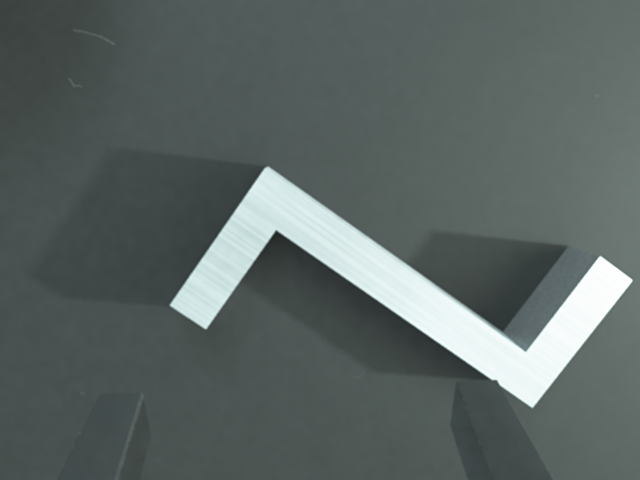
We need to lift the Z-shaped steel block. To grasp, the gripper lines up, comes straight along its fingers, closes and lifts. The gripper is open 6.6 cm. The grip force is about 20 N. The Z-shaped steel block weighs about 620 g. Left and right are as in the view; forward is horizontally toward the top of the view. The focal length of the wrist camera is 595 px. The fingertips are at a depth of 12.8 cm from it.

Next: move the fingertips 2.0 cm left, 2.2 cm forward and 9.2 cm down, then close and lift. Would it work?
No.

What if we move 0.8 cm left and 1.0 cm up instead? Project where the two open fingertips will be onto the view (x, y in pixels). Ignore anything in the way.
[92, 438] and [425, 425]

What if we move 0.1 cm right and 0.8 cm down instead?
[158, 399] and [446, 389]
